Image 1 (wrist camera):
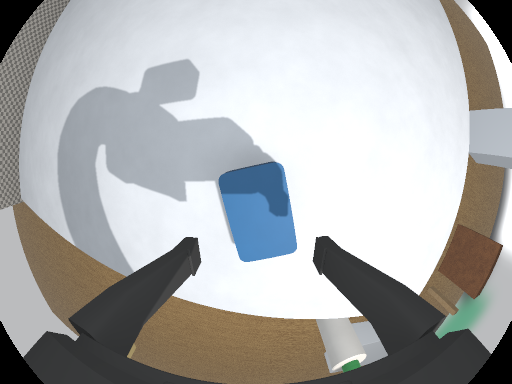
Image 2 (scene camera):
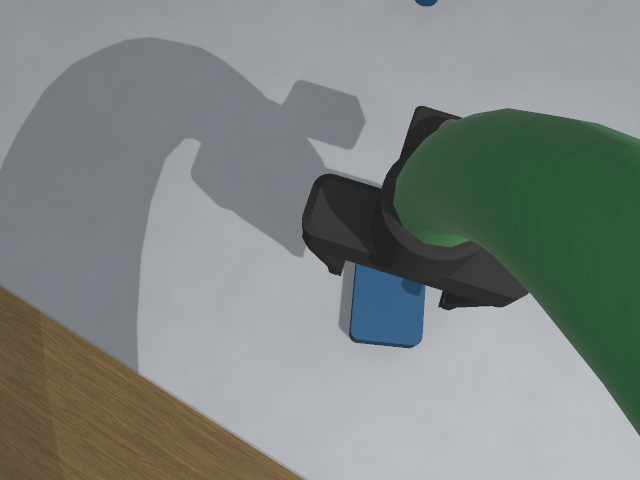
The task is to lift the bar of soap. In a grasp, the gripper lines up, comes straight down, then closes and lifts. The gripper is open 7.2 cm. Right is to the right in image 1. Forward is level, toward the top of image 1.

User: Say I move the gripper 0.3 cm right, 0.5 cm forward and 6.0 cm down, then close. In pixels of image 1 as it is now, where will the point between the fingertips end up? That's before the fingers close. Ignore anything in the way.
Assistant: (259, 213)

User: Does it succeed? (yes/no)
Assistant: yes

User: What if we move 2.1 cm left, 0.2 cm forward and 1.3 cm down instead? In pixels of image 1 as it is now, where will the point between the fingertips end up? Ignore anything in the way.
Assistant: (225, 239)

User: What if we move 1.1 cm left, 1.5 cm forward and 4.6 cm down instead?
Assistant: (243, 207)
